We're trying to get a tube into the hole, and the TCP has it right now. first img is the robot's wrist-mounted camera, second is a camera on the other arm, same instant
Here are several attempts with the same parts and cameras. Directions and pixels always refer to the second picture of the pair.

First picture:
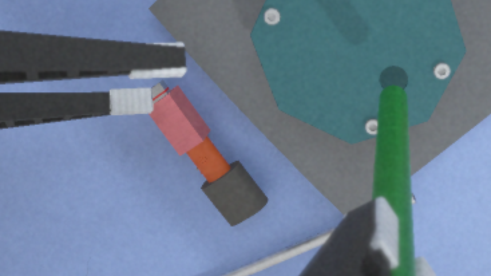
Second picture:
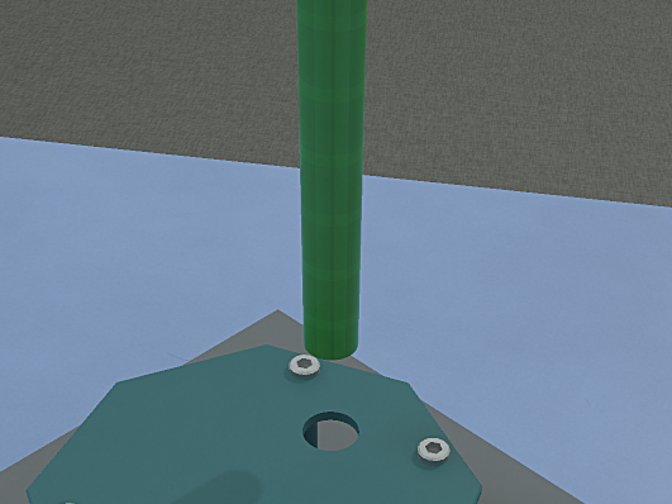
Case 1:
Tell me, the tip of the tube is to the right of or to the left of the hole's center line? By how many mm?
0 mm
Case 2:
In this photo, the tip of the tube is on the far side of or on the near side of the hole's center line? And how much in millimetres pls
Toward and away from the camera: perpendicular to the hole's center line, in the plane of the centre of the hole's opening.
0 mm
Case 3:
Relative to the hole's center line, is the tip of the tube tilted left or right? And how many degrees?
0°
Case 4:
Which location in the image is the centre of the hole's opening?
(330, 430)
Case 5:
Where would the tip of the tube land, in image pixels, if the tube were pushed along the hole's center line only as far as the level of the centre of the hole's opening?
(330, 430)
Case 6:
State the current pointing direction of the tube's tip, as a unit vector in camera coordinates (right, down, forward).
[-0.07, 0.70, 0.71]

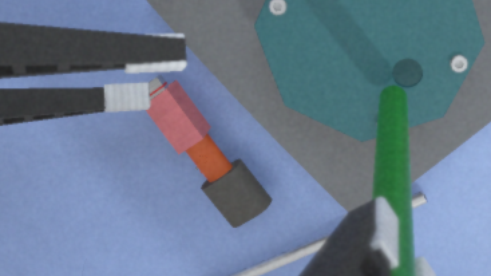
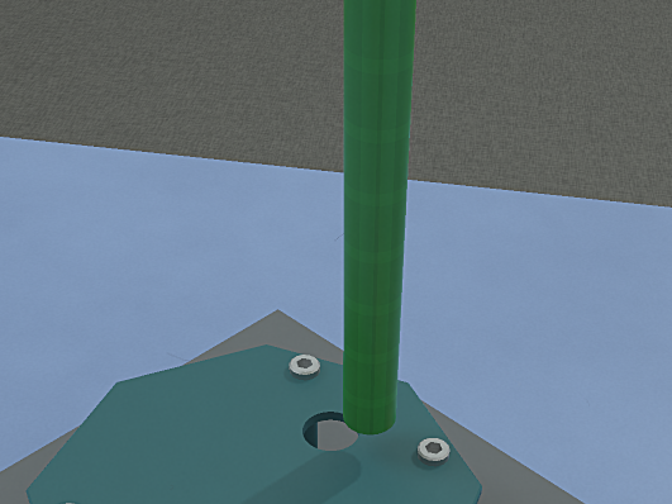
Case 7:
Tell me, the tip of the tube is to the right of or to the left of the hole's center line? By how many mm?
Right, 7 mm
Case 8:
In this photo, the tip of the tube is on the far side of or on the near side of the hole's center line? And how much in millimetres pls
Near side, 4 mm
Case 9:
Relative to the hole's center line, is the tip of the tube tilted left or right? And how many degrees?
Right, 1°
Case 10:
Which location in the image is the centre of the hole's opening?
(330, 430)
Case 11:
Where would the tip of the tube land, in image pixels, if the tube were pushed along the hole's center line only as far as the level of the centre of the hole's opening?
(368, 447)
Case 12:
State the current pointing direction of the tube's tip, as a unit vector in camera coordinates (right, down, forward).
[-0.07, 0.70, 0.71]

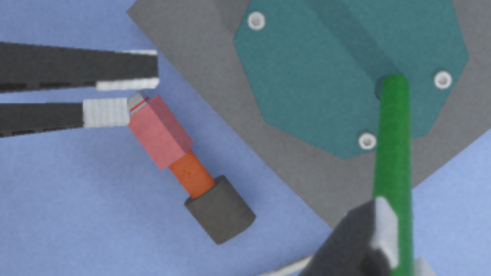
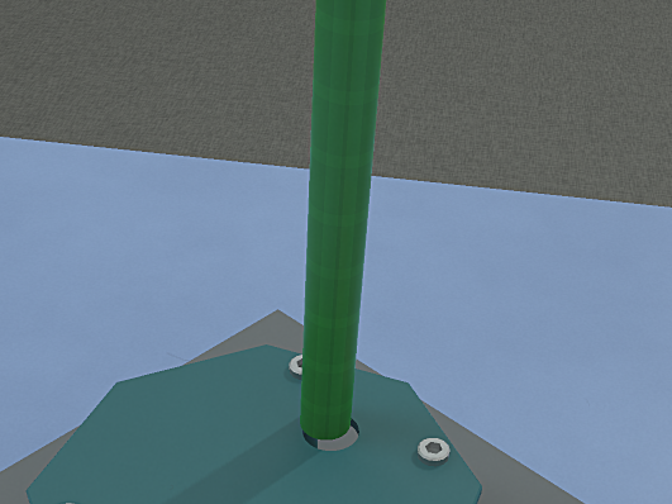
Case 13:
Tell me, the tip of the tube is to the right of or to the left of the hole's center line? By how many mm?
Left, 1 mm
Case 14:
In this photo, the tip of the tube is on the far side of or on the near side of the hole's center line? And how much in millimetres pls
Far side, 2 mm
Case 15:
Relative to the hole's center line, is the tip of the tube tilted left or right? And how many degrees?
Left, 3°
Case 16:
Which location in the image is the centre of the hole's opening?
(330, 430)
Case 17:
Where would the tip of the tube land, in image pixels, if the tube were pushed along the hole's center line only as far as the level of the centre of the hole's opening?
(325, 423)
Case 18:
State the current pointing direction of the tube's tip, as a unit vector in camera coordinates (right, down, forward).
[-0.12, 0.69, 0.71]

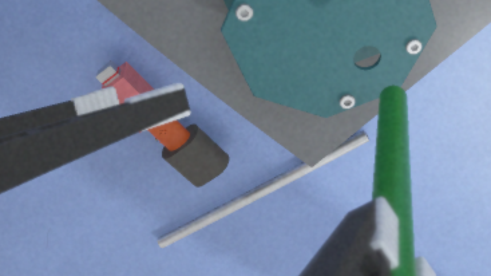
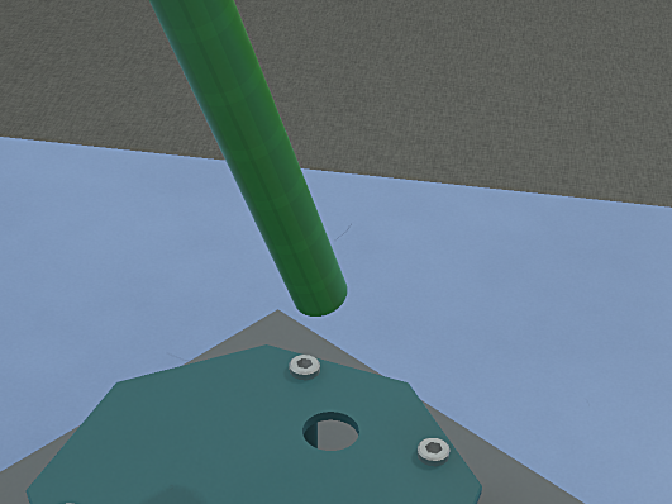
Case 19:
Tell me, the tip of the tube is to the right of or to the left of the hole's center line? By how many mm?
Left, 2 mm
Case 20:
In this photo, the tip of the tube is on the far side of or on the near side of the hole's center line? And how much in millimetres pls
Far side, 3 mm
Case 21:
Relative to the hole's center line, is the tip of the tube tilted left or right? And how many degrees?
Right, 15°
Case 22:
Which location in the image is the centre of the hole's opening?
(330, 430)
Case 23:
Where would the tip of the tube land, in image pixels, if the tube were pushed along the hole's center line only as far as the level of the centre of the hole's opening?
(321, 420)
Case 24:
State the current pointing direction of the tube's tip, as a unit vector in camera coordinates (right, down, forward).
[0.17, 0.47, 0.87]

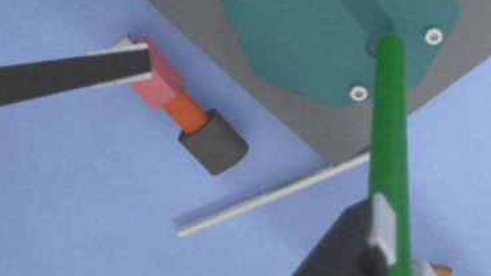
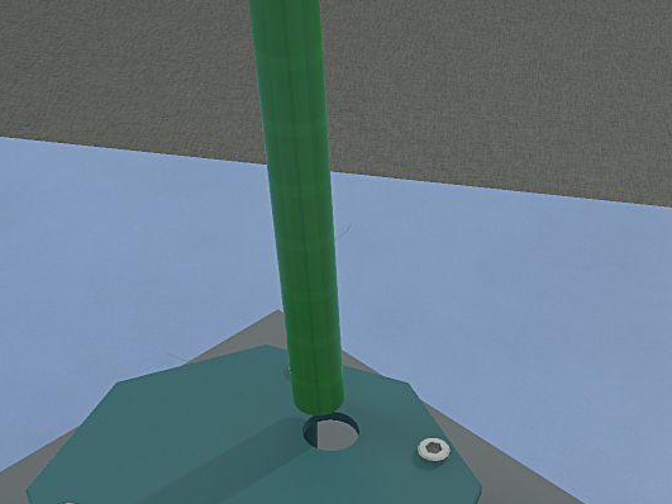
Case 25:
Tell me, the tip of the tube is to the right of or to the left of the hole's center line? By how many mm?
Left, 2 mm
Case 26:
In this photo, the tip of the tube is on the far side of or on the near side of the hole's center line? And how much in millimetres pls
Far side, 3 mm
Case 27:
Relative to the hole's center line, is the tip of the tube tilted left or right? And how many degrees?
Right, 3°
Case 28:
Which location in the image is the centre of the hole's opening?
(330, 430)
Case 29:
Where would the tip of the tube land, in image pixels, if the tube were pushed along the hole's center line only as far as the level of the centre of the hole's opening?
(319, 419)
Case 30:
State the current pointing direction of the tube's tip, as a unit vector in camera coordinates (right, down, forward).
[-0.02, 0.67, 0.74]

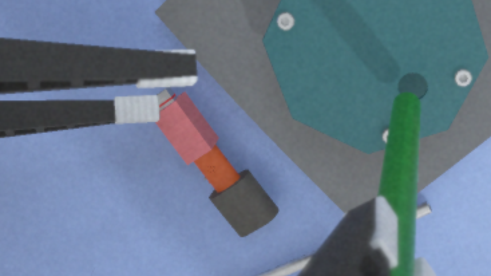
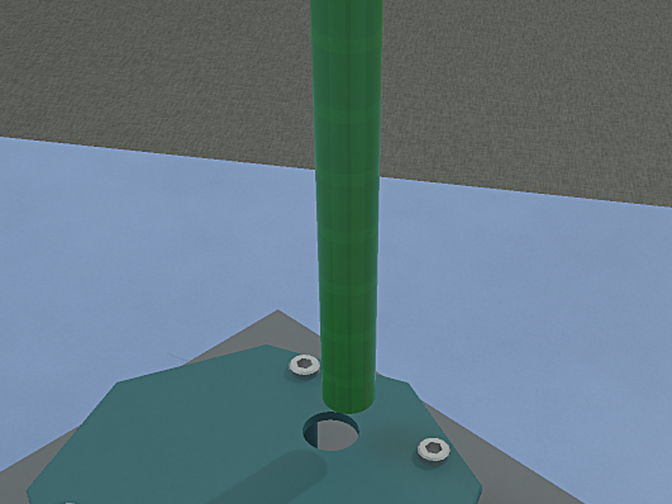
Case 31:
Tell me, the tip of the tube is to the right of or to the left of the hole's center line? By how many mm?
Right, 3 mm
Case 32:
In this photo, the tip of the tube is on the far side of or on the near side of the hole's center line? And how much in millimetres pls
Near side, 2 mm
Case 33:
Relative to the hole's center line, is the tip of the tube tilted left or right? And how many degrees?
Right, 1°
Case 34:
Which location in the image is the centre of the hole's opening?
(330, 430)
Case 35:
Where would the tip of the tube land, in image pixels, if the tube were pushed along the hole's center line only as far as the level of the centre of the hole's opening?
(347, 438)
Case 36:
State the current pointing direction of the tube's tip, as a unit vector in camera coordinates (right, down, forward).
[-0.06, 0.67, 0.74]
